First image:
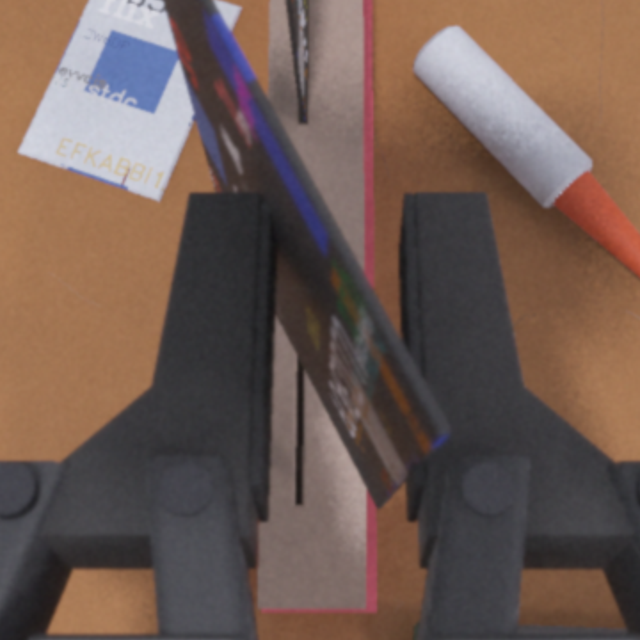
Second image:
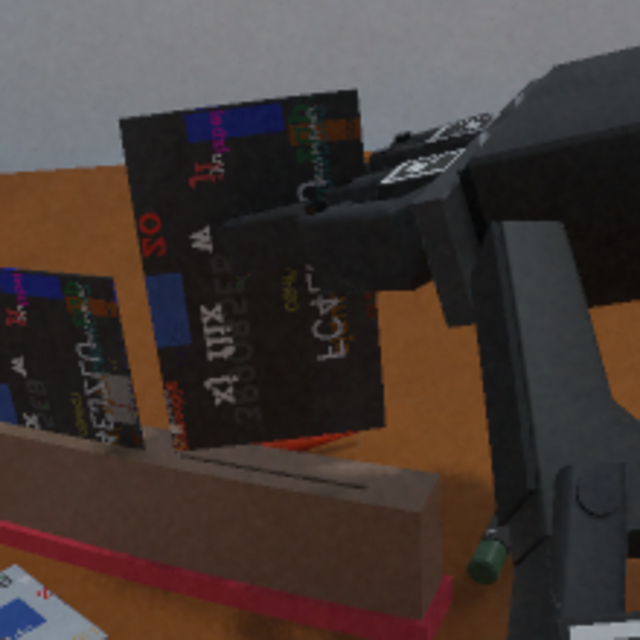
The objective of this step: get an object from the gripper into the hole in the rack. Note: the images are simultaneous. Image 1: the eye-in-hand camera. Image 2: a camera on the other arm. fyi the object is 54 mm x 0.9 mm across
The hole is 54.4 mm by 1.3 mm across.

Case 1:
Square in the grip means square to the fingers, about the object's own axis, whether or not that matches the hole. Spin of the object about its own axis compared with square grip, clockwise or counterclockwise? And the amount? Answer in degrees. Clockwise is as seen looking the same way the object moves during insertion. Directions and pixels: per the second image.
counterclockwise, 28 deg

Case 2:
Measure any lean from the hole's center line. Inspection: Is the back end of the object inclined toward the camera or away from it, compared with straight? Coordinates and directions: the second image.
The back end is inclined 2° away from the camera.

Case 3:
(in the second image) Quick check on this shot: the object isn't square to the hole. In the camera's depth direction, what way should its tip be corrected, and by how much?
Away from the camera, 2°

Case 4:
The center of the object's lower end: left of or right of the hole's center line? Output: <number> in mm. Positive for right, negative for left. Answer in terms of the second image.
3.8

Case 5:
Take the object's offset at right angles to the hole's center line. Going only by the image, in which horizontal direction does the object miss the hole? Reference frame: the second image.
Rightward

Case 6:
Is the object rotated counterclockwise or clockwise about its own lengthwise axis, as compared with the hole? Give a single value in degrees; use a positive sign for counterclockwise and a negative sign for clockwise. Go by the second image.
28

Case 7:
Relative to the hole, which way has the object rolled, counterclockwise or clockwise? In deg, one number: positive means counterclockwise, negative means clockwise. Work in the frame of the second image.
28

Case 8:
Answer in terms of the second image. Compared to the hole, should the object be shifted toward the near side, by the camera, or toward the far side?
Toward the far side, 1.9 mm.

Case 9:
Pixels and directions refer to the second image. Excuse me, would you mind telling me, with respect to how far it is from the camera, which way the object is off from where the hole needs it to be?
Too near the camera

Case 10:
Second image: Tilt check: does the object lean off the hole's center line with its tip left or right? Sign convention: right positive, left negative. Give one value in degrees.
0

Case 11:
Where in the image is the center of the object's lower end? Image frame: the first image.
x=297, y=351

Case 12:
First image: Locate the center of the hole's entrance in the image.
x=300, y=337

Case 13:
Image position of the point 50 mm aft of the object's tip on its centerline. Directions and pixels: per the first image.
x=288, y=257

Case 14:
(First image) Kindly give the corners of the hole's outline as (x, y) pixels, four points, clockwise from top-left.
x=298, y=189, x=305, y=189, x=302, y=498, x=294, y=498

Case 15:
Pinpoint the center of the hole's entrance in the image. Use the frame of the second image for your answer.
x=269, y=471

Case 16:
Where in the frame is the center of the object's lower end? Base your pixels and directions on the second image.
x=280, y=440

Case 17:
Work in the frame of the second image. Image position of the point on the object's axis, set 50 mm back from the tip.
x=257, y=254

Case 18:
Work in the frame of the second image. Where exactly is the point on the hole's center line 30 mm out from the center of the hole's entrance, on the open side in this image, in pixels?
x=256, y=370

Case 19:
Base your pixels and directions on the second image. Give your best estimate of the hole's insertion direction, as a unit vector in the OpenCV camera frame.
[0.12, 0.91, 0.39]

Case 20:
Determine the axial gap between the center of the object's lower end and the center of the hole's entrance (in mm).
10.3 mm

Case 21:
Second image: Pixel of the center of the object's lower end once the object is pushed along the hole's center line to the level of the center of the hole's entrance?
x=284, y=473

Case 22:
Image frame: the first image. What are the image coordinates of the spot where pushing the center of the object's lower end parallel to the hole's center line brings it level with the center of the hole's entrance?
x=301, y=362

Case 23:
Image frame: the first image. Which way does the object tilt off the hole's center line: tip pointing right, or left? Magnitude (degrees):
left, 2 deg
